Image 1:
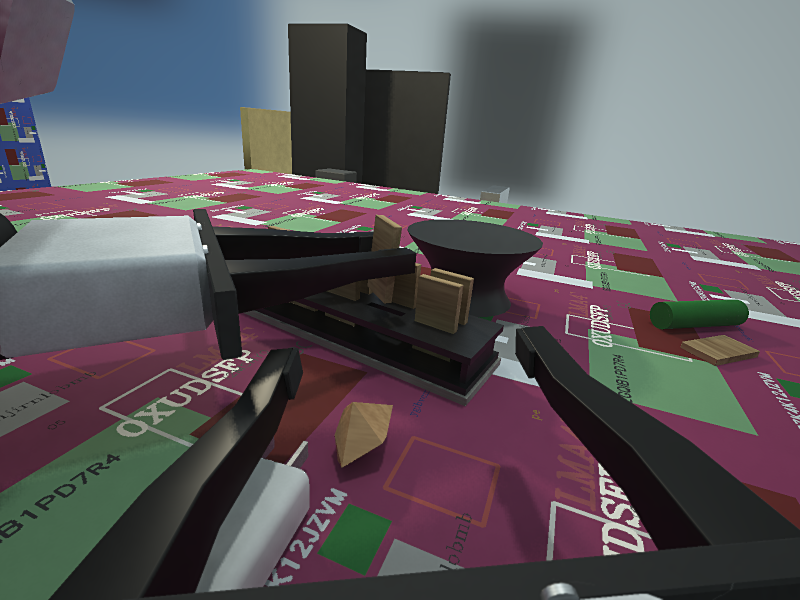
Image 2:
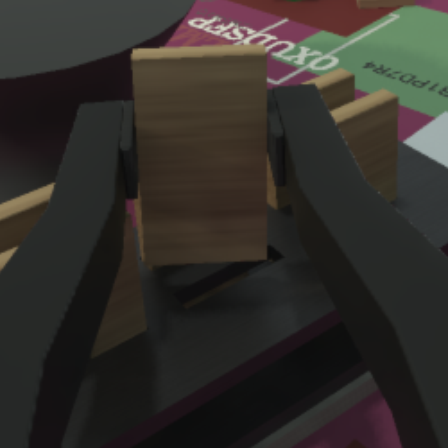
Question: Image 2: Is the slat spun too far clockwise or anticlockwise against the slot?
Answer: clockwise
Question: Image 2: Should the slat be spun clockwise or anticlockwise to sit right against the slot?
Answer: anticlockwise
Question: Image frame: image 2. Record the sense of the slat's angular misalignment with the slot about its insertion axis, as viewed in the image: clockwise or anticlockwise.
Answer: clockwise
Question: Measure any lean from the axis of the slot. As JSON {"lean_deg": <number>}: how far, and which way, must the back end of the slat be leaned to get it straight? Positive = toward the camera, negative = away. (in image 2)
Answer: {"lean_deg": 3}
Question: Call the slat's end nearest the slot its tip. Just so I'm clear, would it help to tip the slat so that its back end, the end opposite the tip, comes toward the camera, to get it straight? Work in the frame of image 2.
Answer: Yes
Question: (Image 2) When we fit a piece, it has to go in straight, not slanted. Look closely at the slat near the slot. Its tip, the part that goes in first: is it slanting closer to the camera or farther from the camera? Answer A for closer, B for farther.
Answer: A
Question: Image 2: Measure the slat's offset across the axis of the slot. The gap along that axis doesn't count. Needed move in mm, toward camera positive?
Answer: -2.5 mm
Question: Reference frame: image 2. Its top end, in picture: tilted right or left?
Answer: right
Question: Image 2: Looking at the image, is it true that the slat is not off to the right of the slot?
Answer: Yes
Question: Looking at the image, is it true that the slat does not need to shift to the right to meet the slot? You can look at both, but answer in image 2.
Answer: No
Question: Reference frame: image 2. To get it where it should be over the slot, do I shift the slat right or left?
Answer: right
